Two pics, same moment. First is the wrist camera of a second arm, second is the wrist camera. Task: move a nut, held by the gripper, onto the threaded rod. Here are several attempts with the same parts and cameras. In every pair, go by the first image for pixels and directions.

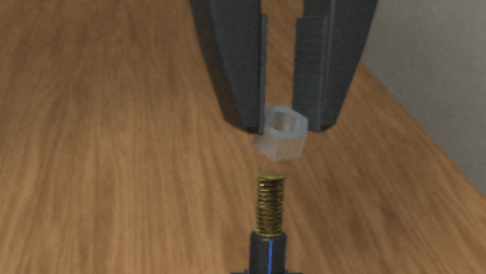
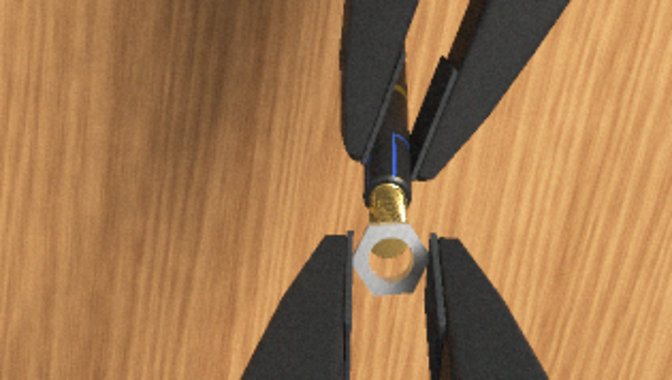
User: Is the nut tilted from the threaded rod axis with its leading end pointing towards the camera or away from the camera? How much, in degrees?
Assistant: 28 degrees away
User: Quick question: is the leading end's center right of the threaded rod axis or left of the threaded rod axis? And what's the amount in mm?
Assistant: 1.2 mm right
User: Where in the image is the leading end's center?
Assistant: (276, 144)
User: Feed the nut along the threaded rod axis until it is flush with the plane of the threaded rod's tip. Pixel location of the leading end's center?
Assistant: (275, 176)
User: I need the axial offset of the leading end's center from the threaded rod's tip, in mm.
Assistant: 8.1

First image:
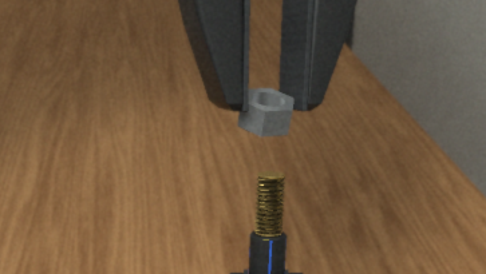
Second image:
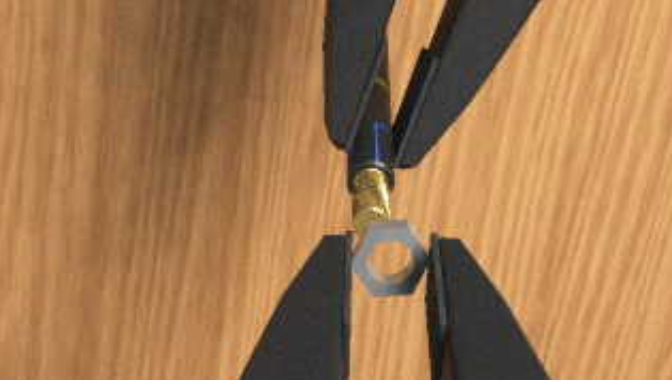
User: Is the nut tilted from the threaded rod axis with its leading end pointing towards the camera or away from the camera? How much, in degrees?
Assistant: 18 degrees away
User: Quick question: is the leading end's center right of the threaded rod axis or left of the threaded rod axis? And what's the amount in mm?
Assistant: 2.5 mm left
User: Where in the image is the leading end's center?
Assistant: (263, 125)
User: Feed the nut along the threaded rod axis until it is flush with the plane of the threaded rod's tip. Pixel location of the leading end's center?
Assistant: (261, 175)
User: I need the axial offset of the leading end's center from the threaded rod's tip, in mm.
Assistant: 12.8

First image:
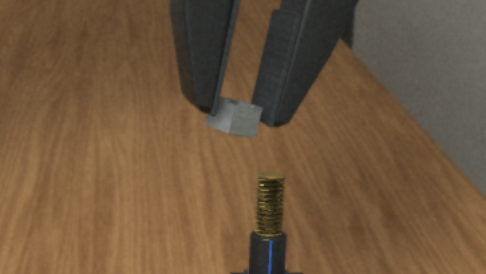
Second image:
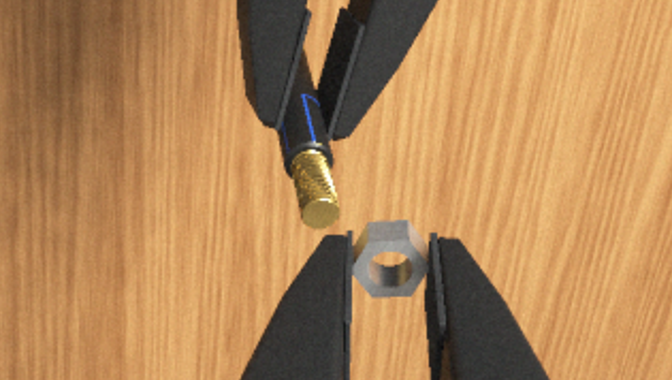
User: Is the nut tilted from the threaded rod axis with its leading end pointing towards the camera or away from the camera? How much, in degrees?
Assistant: 2 degrees away
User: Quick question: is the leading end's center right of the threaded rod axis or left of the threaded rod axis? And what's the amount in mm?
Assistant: 10.7 mm left
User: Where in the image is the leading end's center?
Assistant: (231, 130)
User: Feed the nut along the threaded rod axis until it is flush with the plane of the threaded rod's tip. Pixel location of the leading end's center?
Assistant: (230, 175)
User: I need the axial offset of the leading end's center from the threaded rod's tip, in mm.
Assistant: 11.4
